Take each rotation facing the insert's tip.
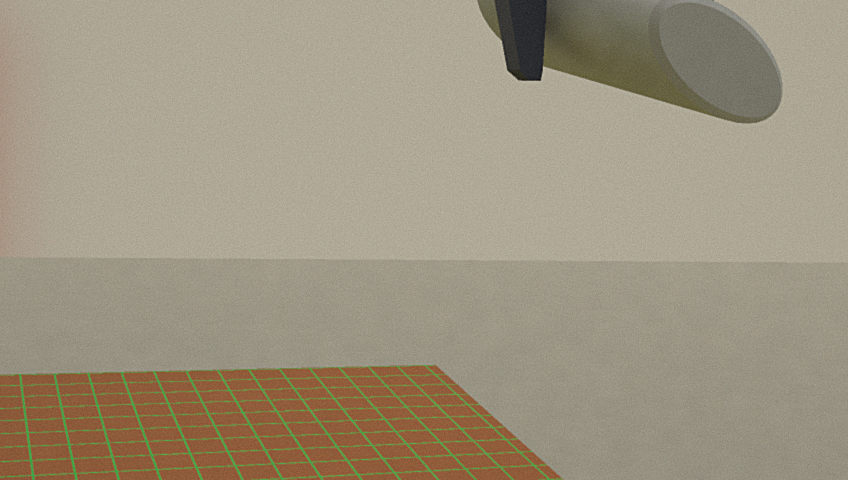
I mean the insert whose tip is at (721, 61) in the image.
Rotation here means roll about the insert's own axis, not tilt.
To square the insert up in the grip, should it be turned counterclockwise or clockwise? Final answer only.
Counterclockwise
